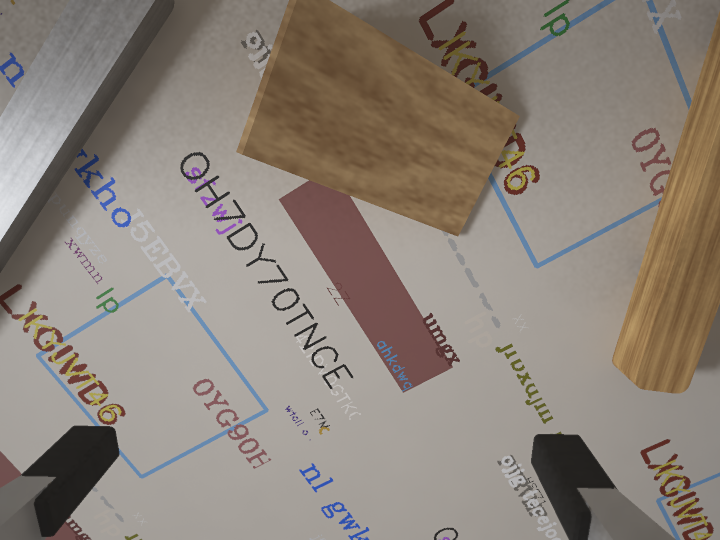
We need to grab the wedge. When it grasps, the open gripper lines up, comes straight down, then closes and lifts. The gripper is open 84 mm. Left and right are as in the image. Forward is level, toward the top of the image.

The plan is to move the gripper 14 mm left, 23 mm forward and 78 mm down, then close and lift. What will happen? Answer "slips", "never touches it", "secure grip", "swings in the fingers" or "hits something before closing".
never touches it

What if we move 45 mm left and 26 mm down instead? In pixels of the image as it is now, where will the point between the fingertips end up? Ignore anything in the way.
[160, 376]

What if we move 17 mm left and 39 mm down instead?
[277, 356]
